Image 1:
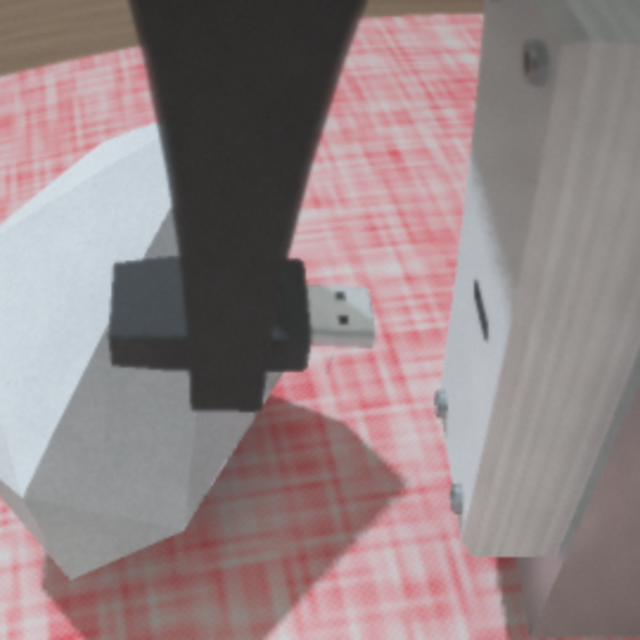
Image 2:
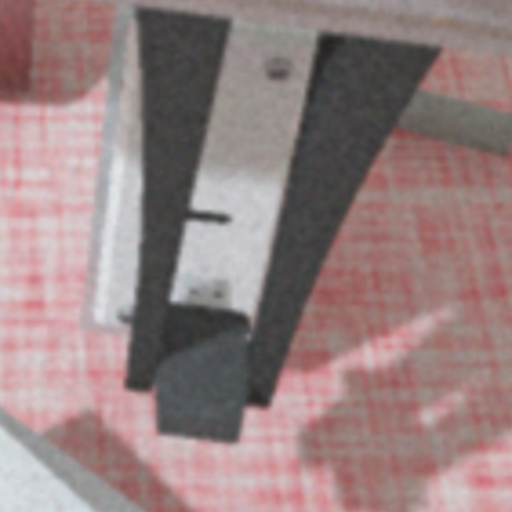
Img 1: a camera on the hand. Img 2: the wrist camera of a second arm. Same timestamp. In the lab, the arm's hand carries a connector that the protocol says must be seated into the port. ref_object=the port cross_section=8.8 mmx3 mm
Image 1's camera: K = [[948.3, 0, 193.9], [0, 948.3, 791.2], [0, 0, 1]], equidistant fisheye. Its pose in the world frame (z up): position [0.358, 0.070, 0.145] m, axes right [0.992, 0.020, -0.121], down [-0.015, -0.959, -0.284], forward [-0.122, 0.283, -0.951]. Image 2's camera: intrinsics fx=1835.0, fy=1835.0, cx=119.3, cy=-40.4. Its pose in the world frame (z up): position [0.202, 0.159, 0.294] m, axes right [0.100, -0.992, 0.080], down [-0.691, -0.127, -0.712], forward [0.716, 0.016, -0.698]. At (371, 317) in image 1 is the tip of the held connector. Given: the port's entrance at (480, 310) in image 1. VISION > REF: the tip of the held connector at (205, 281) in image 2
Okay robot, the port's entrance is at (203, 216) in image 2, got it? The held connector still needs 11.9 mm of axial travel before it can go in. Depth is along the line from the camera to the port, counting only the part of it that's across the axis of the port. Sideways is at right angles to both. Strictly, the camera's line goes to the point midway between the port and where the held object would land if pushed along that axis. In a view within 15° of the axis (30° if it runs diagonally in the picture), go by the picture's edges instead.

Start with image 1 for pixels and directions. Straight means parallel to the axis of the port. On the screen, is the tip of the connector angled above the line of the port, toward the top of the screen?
No

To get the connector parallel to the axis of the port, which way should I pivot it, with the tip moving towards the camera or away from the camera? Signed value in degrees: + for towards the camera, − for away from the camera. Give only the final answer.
5

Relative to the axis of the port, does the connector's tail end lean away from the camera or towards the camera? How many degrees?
5° towards

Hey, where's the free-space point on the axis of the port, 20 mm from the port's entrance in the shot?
(294, 313)

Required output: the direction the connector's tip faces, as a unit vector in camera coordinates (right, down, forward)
[1.00, 0.00, 0.00]

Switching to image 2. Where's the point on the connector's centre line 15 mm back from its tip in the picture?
(202, 359)

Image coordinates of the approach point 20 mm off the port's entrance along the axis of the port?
(197, 325)

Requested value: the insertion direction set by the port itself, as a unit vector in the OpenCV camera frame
[0.08, -0.69, 0.72]

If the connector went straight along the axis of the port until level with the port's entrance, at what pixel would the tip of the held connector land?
(209, 218)

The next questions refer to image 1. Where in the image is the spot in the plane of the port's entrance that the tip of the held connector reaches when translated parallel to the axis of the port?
(482, 316)

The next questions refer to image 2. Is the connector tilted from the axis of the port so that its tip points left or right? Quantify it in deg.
1° left
